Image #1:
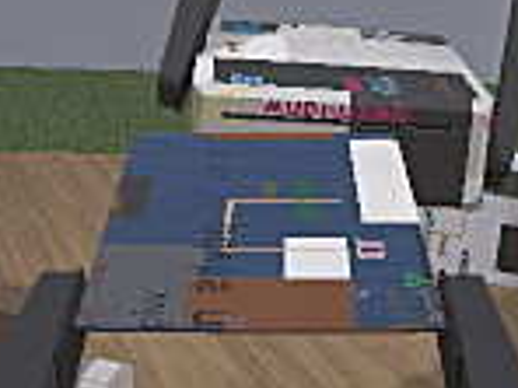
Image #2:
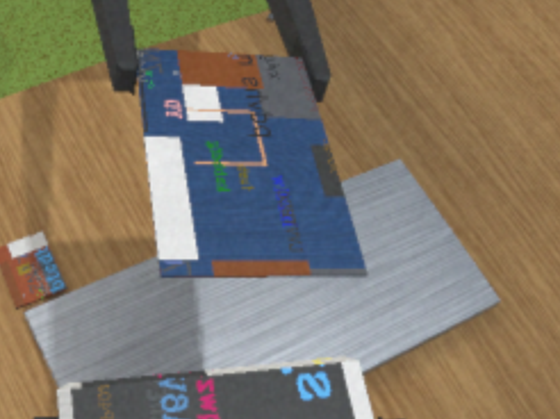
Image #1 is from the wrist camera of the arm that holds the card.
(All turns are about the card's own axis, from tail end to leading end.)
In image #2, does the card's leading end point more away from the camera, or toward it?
Toward
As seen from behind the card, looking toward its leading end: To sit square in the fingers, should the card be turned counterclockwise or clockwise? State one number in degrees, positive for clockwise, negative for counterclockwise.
0
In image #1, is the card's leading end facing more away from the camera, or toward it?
Away
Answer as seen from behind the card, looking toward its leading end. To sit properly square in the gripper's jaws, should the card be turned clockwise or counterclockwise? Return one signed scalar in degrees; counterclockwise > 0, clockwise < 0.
0
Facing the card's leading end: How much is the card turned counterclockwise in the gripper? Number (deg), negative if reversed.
0
